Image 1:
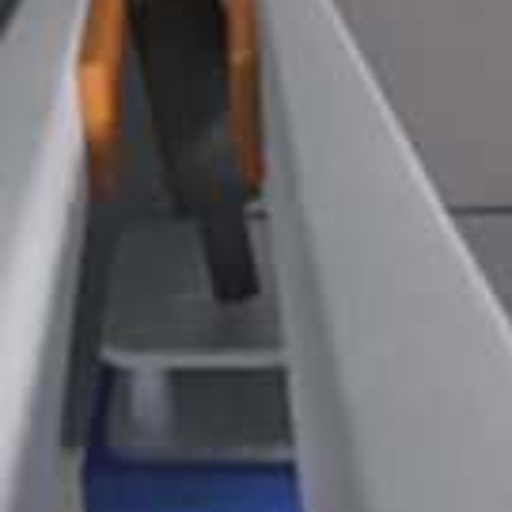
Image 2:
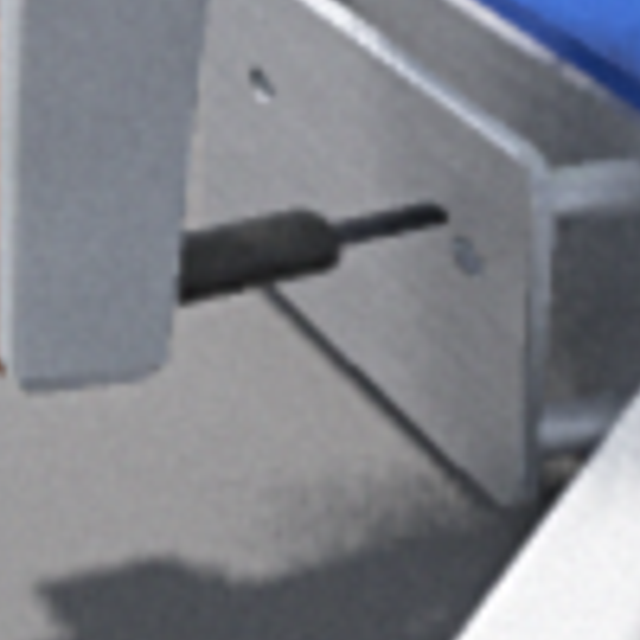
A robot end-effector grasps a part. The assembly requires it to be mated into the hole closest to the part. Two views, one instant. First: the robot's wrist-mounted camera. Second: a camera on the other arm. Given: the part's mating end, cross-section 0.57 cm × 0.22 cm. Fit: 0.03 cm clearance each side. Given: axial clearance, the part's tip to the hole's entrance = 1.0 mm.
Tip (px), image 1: [238, 297]
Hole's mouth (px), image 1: [197, 296]
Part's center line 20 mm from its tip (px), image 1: [206, 147]
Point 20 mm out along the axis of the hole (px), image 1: [186, 146]
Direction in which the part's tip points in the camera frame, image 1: [0.22, 0.92, 0.31]
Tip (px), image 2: [432, 213]
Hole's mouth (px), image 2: [468, 257]
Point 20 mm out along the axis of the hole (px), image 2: [253, 292]
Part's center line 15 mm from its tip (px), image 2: [285, 246]
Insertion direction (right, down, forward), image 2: [0.81, -0.20, 0.55]
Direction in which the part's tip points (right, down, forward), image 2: [0.72, -0.25, 0.65]
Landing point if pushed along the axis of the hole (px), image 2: [443, 212]
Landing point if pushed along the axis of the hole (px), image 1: [239, 304]
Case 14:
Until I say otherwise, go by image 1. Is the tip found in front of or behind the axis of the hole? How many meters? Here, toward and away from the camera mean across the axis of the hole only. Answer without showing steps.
0.003 m in front
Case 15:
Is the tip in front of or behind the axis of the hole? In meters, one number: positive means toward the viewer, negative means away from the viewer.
+0.003
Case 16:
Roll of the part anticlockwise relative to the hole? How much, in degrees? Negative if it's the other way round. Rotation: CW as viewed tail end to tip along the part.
+14
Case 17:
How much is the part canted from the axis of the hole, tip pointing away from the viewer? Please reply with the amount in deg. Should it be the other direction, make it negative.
0
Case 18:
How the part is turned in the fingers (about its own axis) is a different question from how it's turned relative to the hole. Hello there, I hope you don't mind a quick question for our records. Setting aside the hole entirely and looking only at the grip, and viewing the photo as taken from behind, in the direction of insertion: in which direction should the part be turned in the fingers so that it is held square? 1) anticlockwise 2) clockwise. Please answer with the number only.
2
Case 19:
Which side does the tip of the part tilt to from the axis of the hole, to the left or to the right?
Right
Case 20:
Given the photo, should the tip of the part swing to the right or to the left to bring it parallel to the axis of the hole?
Left
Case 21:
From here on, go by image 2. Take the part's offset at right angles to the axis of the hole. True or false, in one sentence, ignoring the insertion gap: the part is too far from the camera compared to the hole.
True, it is too far from the camera.
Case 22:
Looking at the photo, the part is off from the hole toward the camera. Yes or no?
No
